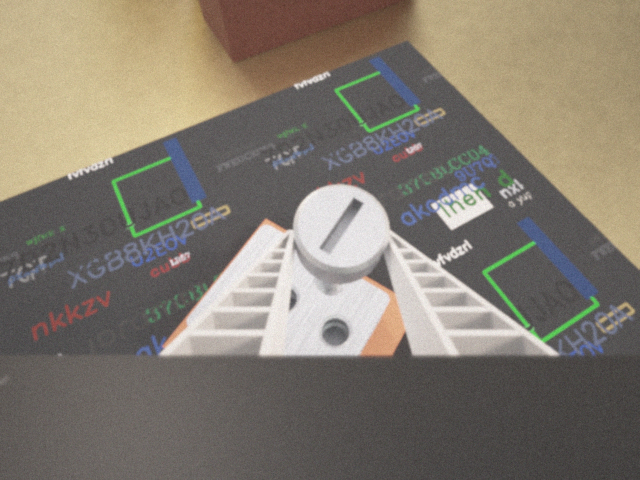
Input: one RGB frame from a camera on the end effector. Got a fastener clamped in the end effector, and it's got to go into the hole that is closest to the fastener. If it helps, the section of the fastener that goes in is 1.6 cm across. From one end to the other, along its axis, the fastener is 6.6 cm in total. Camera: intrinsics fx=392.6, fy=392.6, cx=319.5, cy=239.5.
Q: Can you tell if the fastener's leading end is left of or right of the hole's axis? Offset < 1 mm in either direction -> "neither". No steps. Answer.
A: Left
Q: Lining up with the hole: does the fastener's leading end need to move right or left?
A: Right
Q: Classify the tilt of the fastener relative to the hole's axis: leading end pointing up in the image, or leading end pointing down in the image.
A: Up
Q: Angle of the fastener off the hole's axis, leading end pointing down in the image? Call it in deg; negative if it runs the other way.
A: -6
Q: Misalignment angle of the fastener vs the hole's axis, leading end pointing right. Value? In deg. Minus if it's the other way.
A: -1
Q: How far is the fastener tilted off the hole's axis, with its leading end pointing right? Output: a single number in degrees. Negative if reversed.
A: -1
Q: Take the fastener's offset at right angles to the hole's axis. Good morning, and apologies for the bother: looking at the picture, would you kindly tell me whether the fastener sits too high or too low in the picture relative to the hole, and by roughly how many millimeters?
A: Too high, by 7 mm
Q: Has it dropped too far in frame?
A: No
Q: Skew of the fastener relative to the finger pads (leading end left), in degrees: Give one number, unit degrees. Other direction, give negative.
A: 1
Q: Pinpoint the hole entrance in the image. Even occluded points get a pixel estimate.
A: [335, 330]
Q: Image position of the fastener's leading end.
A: [331, 279]
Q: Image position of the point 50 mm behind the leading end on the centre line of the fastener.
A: [338, 243]
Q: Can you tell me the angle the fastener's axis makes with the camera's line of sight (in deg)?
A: 15°
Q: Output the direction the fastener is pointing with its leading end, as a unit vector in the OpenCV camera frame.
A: [-0.03, 0.35, 0.94]
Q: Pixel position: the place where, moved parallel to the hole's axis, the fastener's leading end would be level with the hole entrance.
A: [328, 320]
